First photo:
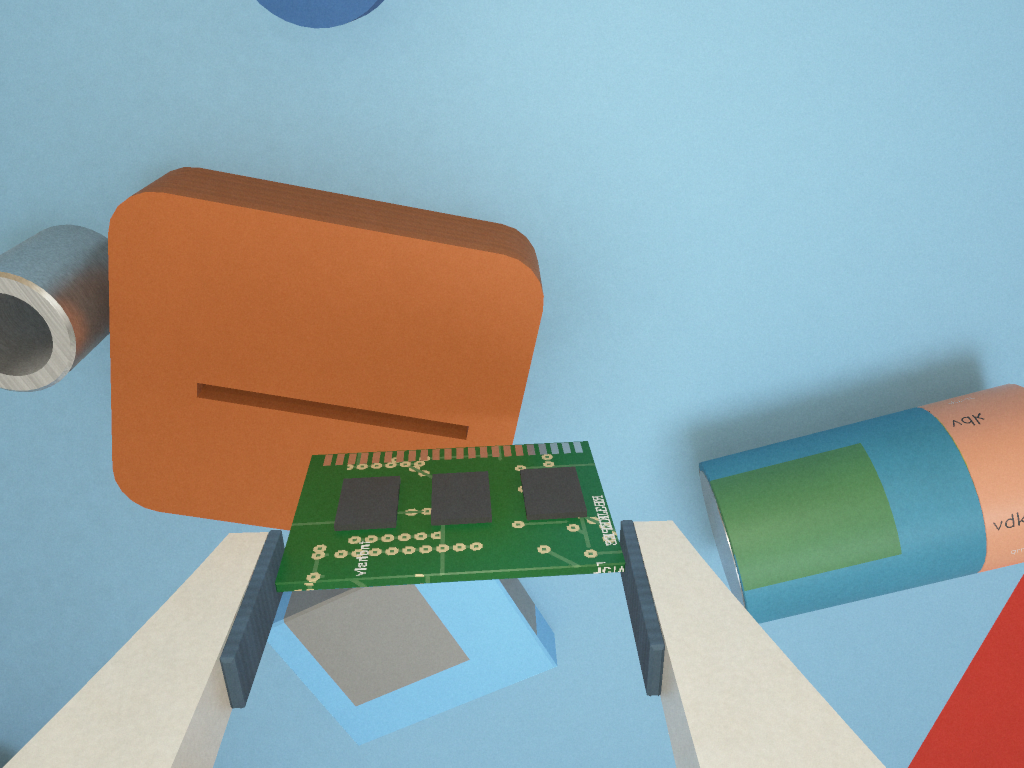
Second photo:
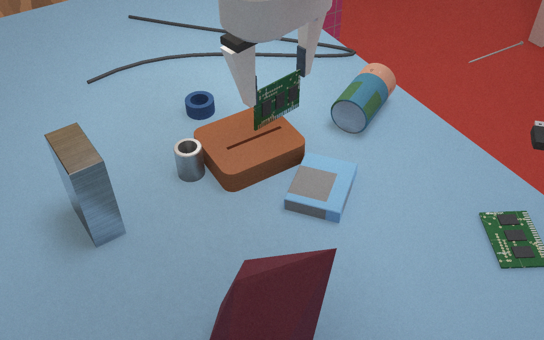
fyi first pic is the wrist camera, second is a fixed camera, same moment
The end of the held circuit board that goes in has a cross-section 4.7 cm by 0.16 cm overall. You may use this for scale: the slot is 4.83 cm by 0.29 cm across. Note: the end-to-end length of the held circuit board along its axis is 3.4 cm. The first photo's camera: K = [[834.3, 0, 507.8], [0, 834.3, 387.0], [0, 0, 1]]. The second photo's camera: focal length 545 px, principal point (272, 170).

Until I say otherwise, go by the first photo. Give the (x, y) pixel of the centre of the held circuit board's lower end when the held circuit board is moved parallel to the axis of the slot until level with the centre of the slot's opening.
(453, 425)

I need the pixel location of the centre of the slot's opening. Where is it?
(334, 412)

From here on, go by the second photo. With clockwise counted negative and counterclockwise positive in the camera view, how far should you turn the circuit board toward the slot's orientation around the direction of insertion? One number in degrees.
-12.2°

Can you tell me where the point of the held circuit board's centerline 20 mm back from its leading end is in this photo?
(277, 96)

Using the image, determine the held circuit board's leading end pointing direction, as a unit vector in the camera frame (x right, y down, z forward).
[-0.01, 0.75, 0.66]

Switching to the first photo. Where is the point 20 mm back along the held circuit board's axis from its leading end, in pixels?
(451, 518)

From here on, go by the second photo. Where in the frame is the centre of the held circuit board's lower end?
(277, 118)

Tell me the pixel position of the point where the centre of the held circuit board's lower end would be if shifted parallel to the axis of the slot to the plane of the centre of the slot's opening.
(277, 127)

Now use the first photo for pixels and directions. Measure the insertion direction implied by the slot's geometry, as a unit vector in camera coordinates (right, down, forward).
[-0.02, -0.45, 0.89]

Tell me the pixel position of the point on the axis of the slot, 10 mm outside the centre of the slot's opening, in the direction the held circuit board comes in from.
(324, 440)

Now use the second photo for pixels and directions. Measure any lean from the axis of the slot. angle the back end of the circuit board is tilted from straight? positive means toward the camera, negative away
-2.6°

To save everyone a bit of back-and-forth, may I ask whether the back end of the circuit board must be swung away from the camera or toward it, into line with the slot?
Toward

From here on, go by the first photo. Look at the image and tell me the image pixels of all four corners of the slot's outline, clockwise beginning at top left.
(197, 382), (469, 426), (466, 440), (196, 397)

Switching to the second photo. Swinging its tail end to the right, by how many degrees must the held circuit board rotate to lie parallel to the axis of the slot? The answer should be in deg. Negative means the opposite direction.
-1.3

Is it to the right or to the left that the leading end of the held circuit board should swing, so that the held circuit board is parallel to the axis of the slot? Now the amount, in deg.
1.3° right

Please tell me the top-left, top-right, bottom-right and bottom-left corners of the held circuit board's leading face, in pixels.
(254, 130), (297, 106), (298, 106), (255, 130)

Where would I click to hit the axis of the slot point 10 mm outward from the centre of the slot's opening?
(254, 127)

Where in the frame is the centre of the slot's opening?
(254, 137)

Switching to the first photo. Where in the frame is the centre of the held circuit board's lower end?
(451, 451)

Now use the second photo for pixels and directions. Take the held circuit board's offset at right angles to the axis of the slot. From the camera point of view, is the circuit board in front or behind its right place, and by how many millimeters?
Behind, 11.7 mm

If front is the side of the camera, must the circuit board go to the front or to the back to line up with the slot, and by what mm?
To the front, 11.7 mm.
